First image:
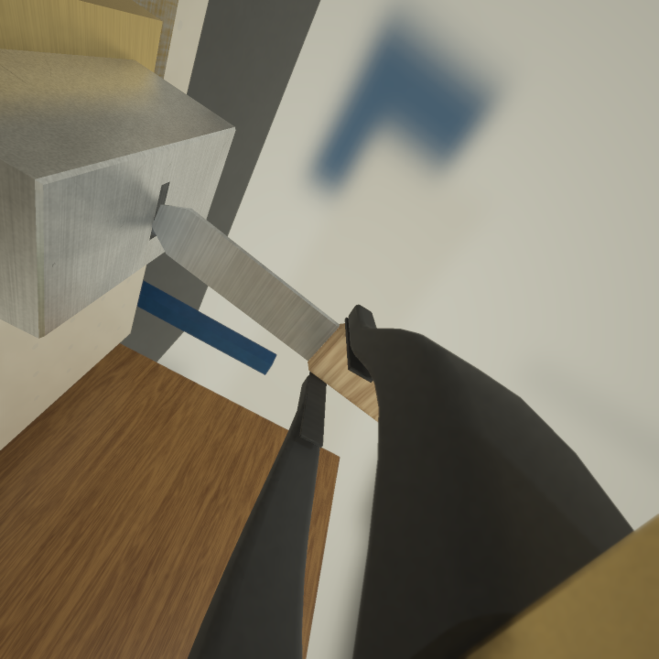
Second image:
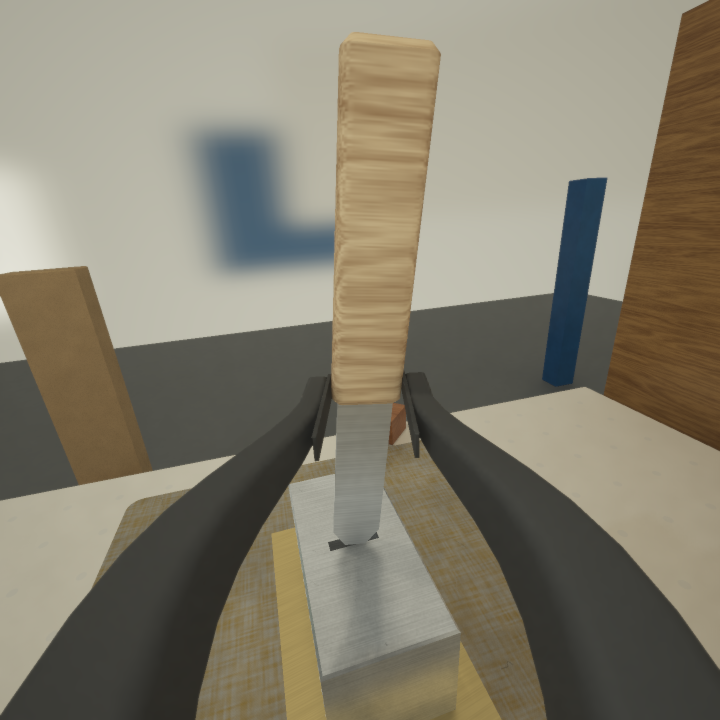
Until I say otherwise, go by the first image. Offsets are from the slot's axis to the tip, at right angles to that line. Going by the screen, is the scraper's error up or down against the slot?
The error is down on the screen.
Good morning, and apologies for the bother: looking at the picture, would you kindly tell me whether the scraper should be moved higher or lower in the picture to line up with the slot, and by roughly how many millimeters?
Higher, by 1.3 mm
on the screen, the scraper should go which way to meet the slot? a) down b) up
b
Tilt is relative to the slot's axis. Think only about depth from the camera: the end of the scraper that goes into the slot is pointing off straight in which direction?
Away from the camera
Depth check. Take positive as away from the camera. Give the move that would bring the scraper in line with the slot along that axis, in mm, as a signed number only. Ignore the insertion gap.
+1.7
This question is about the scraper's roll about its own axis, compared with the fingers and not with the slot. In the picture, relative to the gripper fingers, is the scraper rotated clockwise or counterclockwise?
It's rotated counterclockwise.
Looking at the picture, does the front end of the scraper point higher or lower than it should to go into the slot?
higher
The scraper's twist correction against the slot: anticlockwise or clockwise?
The twist correction is anticlockwise.
